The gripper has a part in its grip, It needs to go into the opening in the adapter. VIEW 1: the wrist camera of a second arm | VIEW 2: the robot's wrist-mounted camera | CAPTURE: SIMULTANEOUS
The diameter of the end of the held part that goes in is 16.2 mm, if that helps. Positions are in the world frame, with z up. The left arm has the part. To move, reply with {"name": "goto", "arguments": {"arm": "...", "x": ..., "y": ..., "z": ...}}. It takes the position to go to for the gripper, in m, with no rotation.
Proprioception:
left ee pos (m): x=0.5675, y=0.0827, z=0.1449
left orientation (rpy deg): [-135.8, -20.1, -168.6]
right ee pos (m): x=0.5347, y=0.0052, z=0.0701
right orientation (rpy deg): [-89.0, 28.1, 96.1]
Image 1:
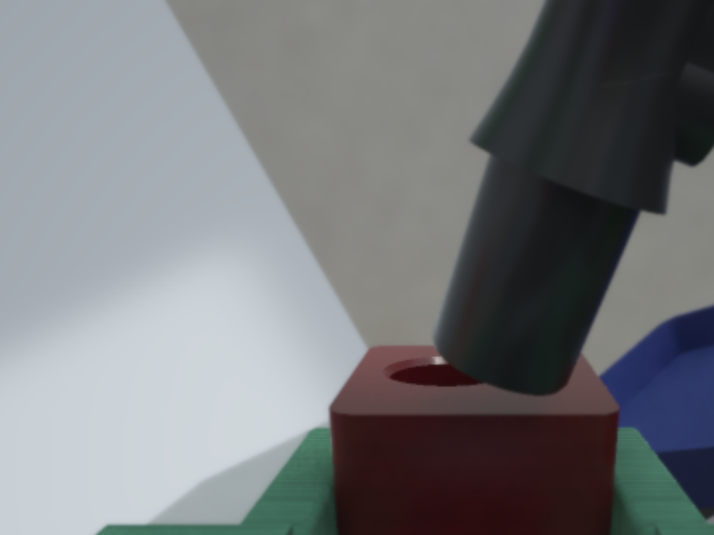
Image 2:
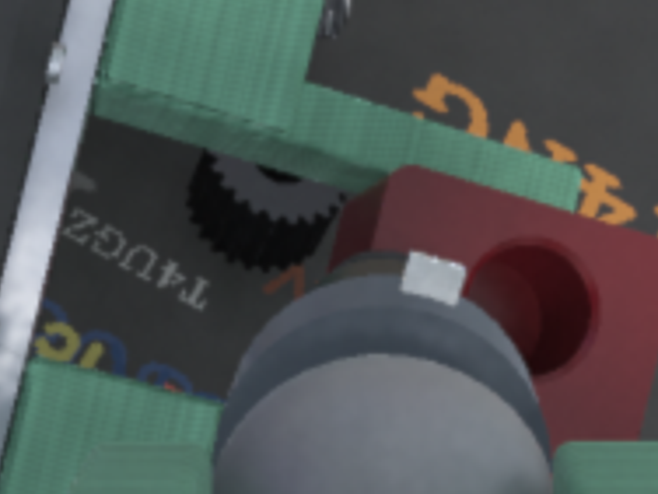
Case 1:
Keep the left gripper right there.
{"name": "goto", "arguments": {"arm": "left", "x": 0.5675, "y": 0.0827, "z": 0.1449}}
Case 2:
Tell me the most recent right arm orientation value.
[-89.0, 28.1, 96.1]
